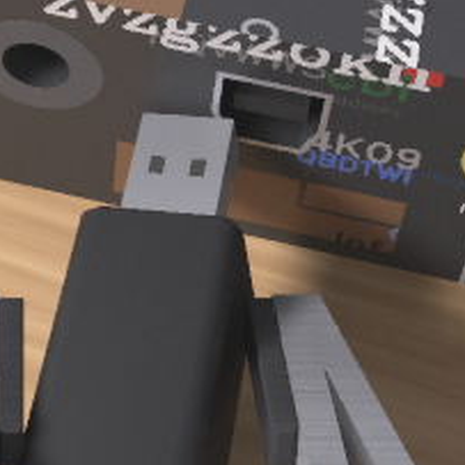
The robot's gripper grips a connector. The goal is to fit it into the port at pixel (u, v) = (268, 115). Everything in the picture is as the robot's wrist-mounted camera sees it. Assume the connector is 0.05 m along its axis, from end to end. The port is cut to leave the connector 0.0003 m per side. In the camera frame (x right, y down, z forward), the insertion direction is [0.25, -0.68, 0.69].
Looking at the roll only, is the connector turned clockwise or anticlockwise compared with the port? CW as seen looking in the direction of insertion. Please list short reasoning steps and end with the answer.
Across its tip, its midline runs from (149, 137) to (238, 144)
Matched to the port, that would run from (149, 131) to (238, 150)
So it's rolled about 12° anticlockwise
=> Anticlockwise
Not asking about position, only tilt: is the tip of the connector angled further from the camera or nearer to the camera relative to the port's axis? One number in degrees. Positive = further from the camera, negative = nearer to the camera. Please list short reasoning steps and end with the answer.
If it were straight, the connector would be seen about 55° from end-on
It's seen about 53° from end-on
Its back end leans 55 - 53 = 2° nearer to the camera, so its tip points further from the camera
=> 2
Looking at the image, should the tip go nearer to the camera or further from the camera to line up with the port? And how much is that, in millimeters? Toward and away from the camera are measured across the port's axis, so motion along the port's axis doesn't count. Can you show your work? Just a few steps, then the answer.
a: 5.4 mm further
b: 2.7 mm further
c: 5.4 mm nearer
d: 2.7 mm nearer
Tip at (193, 140), port at (268, 115)
Gap along the axis ≈ 0.5 mm
Pushed straight in, it lands at (194, 136)
Its miss has a component of 37.0 px further from the camera
Scale that way ≈ 6.81 px/mm
Offset = 37.0 / 6.81 = 5.4 mm
=> c
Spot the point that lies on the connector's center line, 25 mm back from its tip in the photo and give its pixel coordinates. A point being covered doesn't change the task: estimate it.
(140, 393)
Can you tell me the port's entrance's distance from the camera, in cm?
15.5 cm
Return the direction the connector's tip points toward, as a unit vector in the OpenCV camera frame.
[0.24, -0.66, 0.72]
